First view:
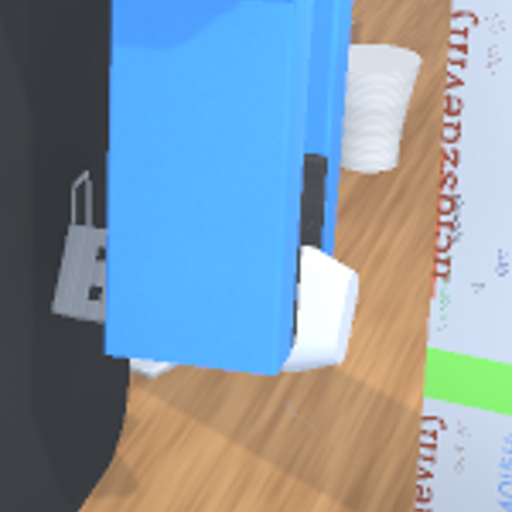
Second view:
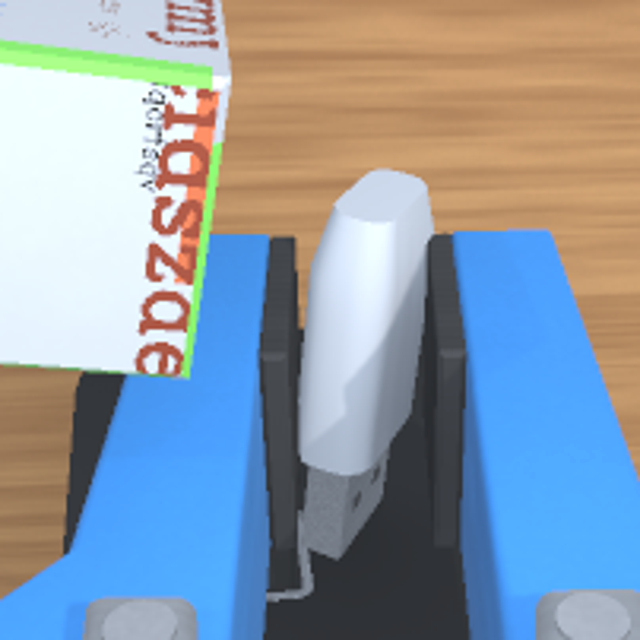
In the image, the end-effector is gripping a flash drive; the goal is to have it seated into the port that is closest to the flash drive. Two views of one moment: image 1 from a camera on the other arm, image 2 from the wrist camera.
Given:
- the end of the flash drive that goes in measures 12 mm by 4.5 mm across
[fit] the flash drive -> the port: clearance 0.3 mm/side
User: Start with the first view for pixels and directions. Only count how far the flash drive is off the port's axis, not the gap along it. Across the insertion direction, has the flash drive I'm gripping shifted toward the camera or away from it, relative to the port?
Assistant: It has shifted toward the camera.
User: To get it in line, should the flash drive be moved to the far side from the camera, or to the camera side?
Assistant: To the far side from the camera, 5.8 mm.
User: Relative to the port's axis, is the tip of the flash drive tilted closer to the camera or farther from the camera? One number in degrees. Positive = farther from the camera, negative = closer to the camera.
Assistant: 4
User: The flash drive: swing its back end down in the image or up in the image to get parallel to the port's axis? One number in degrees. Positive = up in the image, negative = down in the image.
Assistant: 2
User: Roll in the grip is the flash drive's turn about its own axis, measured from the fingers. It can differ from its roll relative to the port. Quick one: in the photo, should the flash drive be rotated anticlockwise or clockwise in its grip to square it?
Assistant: It should be rotated anticlockwise in its grip.
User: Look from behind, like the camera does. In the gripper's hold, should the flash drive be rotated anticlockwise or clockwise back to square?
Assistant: It should be rotated anticlockwise by 24 degrees.
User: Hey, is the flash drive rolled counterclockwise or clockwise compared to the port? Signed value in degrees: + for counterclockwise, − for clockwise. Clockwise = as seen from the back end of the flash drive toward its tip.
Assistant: -31
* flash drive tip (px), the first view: [65, 269]
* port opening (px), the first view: [80, 226]
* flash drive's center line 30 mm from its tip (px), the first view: [278, 305]
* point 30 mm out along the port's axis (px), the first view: [294, 253]
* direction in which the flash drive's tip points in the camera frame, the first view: [-0.92, -0.17, 0.35]
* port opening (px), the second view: [273, 551]
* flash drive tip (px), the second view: [342, 522]
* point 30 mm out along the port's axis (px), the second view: [269, 308]
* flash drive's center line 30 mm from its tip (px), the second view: [371, 281]
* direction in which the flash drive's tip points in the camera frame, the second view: [-0.10, 0.85, 0.52]
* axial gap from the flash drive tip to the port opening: 0.5 mm
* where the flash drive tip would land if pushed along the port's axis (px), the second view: [342, 526]
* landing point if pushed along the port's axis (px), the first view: [62, 269]
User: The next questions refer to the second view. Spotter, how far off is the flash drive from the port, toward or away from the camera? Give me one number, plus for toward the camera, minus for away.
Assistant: -4.0 mm
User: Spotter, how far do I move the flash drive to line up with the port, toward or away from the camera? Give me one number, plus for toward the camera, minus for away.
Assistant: +4.0 mm
